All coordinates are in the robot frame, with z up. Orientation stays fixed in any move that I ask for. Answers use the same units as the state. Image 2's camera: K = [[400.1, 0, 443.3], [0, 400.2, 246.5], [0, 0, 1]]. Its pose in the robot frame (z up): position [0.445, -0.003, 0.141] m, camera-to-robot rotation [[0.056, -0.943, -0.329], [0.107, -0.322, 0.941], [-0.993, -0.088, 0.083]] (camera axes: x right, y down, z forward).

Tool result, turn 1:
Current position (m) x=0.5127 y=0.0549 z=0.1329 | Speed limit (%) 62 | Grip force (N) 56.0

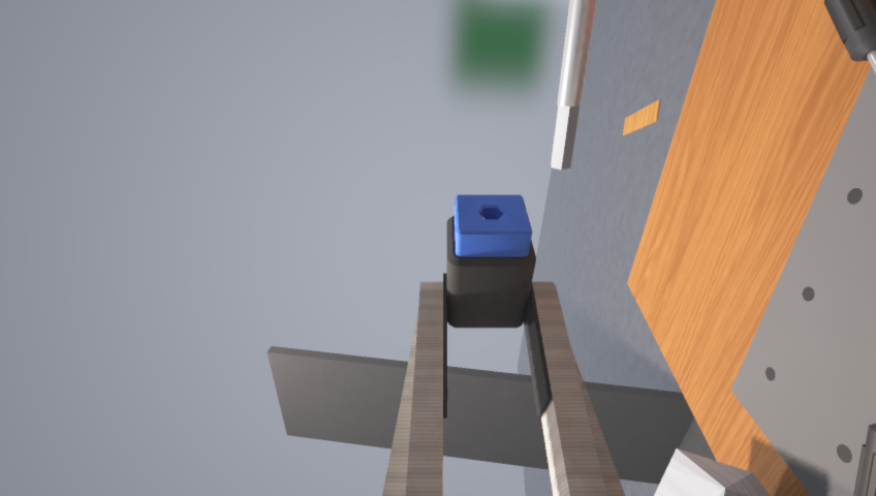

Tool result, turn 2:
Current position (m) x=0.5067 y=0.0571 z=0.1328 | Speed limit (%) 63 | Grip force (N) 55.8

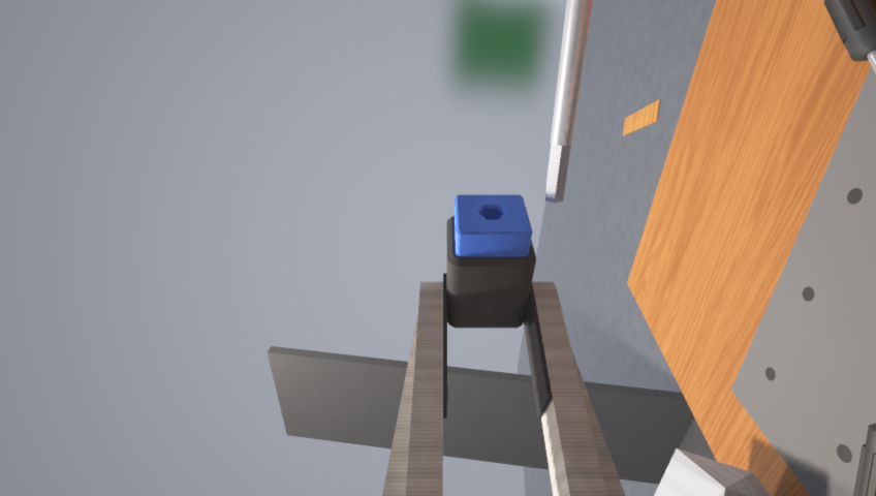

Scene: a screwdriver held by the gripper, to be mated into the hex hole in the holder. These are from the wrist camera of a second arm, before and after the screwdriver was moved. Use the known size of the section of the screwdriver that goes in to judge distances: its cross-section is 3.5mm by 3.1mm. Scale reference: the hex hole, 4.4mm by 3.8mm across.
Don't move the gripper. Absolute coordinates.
x=0.5067 y=0.0571 z=0.1328

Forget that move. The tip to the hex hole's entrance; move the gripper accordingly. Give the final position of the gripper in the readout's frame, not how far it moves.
x=0.5040 y=0.0556 z=0.1435

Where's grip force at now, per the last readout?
55.8 N
